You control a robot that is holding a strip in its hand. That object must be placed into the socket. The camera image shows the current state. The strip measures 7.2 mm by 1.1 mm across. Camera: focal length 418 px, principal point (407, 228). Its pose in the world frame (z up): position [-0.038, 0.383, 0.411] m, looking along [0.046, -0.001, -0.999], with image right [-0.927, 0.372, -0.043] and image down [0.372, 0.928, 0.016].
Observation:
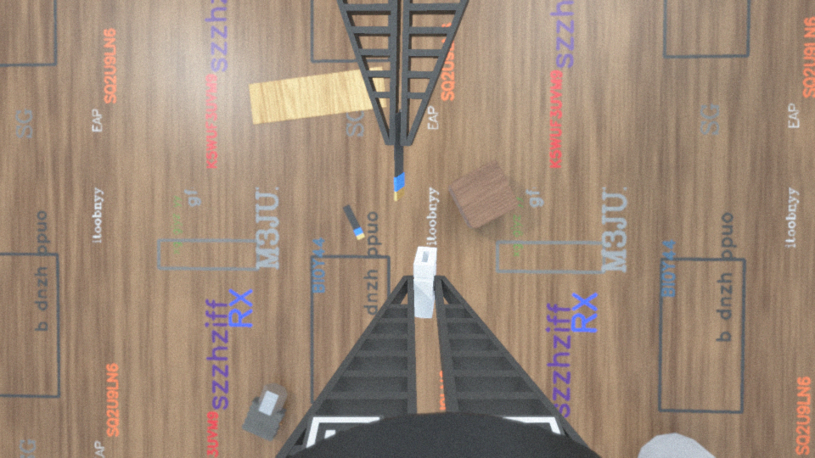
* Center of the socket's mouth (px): (425, 255)
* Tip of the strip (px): (399, 197)
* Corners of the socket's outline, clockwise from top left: (424, 250), (429, 250), (427, 262), (421, 261)
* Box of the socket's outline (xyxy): [421, 250, 429, 262]
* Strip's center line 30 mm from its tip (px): (398, 125)
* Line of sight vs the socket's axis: 60°
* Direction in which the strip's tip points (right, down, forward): [0.00, 0.89, 0.45]
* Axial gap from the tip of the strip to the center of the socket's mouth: 9.9 mm
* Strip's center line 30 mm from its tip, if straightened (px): (398, 125)
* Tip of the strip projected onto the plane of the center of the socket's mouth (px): (399, 219)

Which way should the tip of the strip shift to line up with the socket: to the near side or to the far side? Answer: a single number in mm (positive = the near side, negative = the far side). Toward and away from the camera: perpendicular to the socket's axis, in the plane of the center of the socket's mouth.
31.0

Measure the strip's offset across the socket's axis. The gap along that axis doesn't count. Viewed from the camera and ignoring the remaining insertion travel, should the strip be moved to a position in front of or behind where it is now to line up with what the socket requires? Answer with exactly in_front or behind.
in_front

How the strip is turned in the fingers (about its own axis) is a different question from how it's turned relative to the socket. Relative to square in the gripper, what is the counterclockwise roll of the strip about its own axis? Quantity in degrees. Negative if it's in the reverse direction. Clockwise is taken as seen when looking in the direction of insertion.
-16

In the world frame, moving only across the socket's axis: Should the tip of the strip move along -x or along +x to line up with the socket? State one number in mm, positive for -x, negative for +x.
5.2

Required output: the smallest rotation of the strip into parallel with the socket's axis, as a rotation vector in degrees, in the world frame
[0, 0, 0]

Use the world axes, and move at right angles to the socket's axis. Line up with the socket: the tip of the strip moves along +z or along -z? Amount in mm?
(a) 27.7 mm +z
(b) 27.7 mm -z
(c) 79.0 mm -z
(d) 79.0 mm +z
a

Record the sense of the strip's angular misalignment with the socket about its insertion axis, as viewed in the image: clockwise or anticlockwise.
clockwise

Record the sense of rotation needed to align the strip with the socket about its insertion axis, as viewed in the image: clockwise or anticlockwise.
anticlockwise

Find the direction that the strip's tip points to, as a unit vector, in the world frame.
[0.35, 0.83, -0.43]

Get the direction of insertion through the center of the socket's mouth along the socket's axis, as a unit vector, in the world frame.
[0.35, 0.83, -0.43]
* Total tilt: 0°
